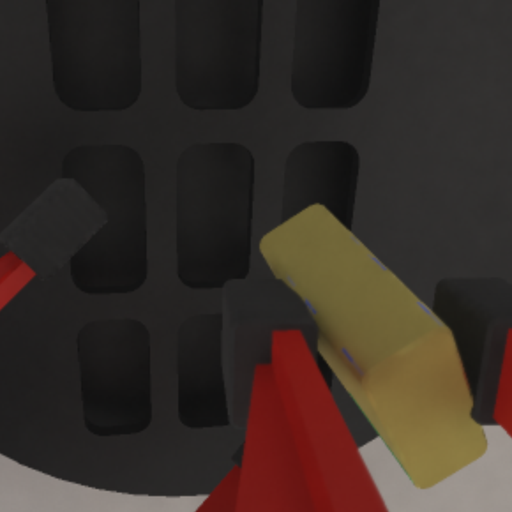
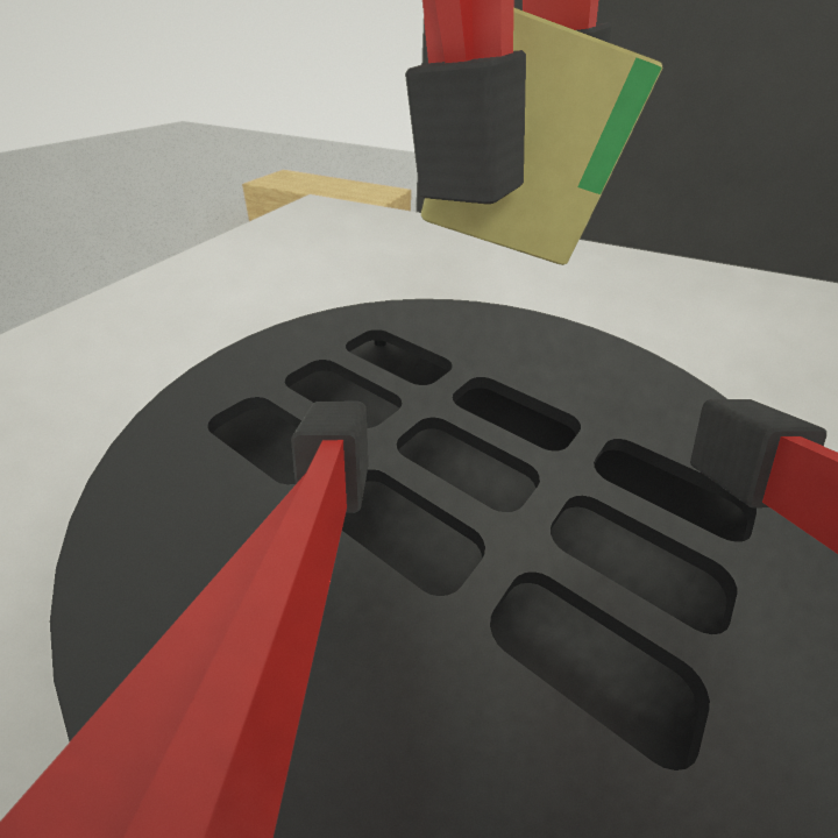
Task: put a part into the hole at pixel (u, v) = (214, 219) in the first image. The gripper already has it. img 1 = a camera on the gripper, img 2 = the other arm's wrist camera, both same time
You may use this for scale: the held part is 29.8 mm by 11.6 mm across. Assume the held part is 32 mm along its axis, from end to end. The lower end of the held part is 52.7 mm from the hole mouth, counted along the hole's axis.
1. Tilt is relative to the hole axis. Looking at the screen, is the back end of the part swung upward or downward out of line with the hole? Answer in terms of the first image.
downward

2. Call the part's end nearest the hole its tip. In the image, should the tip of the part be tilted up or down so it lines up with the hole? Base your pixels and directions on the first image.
down

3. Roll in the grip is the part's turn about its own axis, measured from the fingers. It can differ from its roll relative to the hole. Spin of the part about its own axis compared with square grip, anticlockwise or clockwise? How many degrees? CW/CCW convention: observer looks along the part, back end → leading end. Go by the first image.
29° anticlockwise

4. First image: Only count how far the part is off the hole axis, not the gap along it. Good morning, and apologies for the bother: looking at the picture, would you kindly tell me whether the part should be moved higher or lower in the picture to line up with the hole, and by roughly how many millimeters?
Lower, by 6.0 mm

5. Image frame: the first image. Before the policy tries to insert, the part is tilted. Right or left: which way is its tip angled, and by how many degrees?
Left, 9 degrees

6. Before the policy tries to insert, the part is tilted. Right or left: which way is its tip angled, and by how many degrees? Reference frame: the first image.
Left, 9 degrees

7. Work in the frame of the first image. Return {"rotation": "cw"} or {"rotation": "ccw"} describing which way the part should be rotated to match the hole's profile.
{"rotation": "cw"}

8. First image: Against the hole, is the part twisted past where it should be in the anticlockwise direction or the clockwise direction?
anticlockwise

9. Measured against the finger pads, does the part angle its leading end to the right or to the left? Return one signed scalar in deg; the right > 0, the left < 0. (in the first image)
-16
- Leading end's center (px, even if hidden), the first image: (320, 283)
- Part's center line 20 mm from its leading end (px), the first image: (383, 360)
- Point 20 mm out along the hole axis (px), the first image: (230, 249)
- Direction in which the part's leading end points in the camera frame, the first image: [-0.30, -0.56, 0.77]
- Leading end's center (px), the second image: (493, 235)
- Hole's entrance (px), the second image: (466, 459)
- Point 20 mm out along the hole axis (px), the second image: (476, 398)
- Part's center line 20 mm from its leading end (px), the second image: (536, 119)
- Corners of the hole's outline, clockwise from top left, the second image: (387, 446), (430, 412), (547, 473), (511, 520)
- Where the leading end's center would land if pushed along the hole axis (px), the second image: (464, 431)
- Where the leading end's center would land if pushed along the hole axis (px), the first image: (250, 193)
